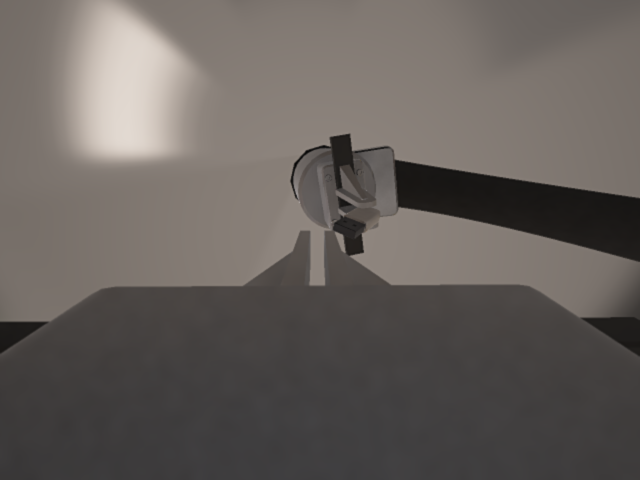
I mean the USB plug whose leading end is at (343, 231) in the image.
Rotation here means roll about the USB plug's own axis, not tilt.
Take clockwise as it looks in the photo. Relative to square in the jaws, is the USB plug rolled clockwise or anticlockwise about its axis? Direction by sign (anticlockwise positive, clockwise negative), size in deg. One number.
-20
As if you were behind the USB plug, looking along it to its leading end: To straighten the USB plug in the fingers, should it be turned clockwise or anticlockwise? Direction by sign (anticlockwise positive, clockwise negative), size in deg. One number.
-20
